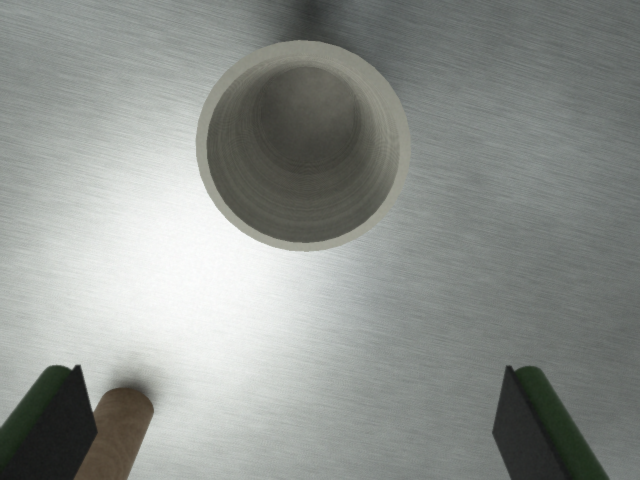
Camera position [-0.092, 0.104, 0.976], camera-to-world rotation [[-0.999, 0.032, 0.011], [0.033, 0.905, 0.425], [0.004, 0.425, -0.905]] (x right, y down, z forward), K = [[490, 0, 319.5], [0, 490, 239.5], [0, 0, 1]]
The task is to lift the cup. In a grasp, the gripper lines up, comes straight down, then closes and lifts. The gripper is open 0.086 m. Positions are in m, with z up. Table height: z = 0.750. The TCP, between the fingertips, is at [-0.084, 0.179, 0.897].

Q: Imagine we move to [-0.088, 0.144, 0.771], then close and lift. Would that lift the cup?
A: Yes.

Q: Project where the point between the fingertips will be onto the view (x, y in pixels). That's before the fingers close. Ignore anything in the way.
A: [311, 114]

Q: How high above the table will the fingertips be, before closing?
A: 0.021 m
